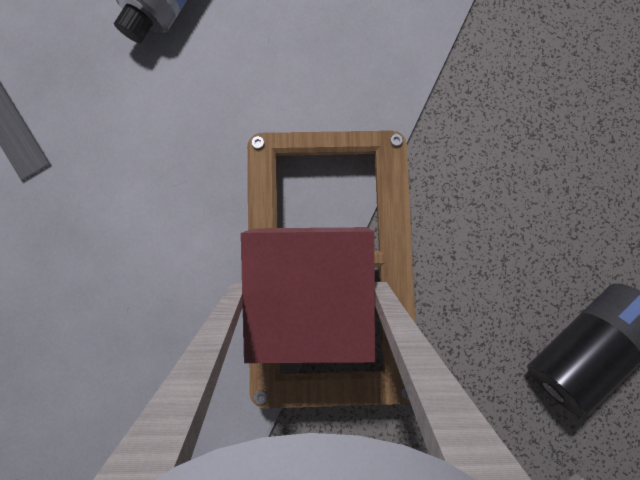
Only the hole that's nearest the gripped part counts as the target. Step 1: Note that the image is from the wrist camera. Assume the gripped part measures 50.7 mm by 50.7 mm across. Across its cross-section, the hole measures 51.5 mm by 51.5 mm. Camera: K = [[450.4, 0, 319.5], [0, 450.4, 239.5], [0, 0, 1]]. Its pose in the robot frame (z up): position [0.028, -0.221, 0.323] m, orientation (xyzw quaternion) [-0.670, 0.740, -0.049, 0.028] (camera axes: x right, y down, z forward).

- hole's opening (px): (331, 321)
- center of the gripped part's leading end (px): (310, 283)
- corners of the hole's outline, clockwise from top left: (277, 269), (381, 266), (385, 373), (278, 376)
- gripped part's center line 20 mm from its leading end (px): (309, 292)
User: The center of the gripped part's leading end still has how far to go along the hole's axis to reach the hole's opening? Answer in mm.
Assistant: Hard to tell from nearly end-on: about 0 to 24 mm. A side view would help.
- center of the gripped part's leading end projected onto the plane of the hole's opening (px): (310, 284)
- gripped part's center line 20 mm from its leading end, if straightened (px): (311, 283)
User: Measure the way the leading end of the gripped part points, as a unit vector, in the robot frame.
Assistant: [0.18, -0.05, -0.98]
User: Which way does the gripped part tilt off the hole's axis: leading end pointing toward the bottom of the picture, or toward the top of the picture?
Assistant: up
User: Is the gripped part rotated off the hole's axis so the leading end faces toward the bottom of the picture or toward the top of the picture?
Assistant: up
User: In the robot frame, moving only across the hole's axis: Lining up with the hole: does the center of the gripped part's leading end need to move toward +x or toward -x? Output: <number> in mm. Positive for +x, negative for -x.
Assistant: -18.8
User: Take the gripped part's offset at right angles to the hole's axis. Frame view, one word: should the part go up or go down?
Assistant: down
